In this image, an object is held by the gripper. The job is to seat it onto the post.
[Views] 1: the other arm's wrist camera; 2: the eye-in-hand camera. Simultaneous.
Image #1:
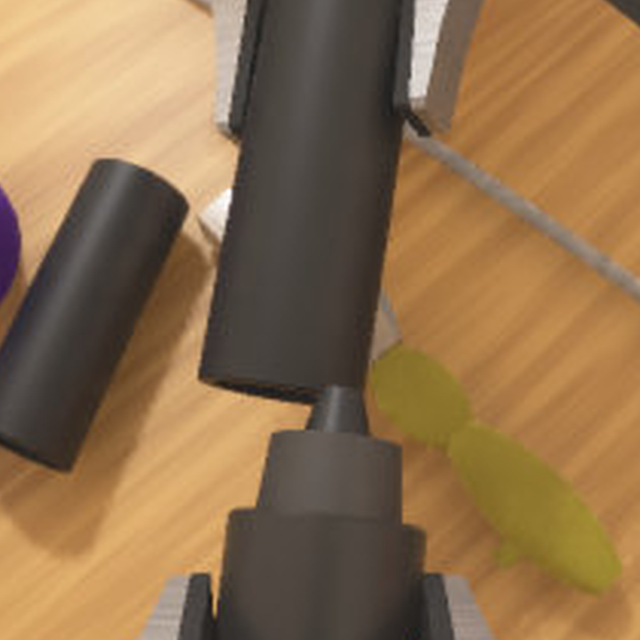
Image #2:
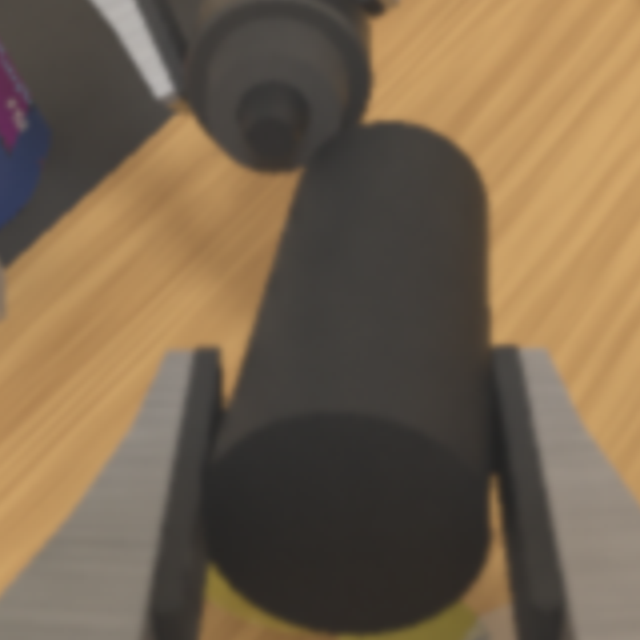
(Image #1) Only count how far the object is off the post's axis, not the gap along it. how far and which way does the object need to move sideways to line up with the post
7.0 mm right
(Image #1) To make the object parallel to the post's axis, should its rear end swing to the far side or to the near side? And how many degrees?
5 deg to the far side
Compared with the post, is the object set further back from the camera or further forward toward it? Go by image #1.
Further back
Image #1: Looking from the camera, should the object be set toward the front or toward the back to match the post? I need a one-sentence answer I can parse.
It should be set toward the front.
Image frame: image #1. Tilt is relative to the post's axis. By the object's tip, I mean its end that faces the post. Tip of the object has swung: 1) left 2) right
1
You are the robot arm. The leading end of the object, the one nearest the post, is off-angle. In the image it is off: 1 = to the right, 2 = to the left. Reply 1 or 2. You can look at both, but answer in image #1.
2
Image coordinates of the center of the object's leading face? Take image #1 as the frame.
(279, 394)
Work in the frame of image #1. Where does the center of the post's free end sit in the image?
(341, 390)
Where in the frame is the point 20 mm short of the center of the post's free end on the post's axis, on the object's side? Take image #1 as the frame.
(359, 217)
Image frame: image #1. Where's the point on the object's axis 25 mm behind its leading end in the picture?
(312, 195)
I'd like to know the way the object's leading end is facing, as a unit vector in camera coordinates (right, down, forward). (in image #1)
[-0.16, 0.96, -0.23]
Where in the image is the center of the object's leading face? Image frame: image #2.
(390, 209)
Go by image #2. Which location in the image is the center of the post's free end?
(270, 137)
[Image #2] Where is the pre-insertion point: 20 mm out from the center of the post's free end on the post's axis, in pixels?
(258, 235)
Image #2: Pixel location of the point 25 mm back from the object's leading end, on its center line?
(373, 333)
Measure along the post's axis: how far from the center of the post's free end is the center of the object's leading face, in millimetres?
1.1 mm
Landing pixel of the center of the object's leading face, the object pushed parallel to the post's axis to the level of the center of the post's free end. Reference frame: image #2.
(390, 204)
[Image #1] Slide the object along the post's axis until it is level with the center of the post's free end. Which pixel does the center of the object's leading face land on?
(278, 403)
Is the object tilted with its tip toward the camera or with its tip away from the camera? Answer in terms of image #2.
It's tilted 3° with its tip away from the camera.
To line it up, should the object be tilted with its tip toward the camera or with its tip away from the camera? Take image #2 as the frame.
Tilt it 3° with its tip toward the camera.
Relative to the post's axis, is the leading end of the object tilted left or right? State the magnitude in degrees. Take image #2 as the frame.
5 deg right
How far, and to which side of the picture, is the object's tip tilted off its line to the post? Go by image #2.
5° to the right
